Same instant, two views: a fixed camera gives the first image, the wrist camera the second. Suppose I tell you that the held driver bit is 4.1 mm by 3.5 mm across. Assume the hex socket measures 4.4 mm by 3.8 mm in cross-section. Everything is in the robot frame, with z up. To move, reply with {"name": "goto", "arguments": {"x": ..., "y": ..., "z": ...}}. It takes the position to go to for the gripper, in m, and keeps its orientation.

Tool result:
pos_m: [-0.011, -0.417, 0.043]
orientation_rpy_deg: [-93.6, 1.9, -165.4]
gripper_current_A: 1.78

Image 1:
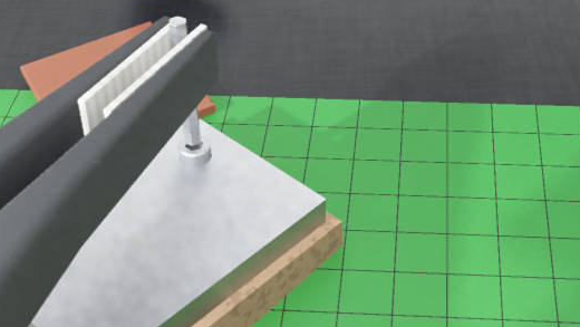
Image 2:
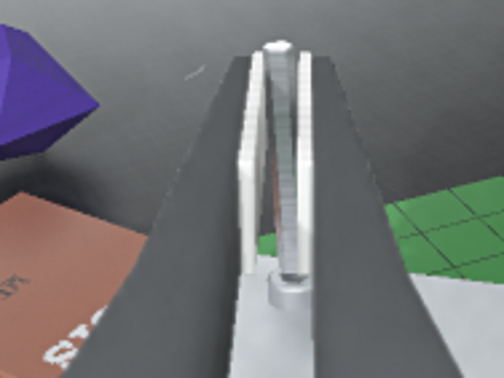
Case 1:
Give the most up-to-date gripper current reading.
1.78 A

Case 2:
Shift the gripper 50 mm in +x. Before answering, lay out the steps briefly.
Now at [-0.011, -0.417, 0.043]
Move by [0.050, 0.000, 0.000]
x: -0.011 + 0.050 = 0.039
y: -0.417 + 0.000 = -0.417
z: 0.043 + 0.000 = 0.043
So: {"name": "goto", "arguments": {"x": 0.039, "y": -0.417, "z": 0.043}}
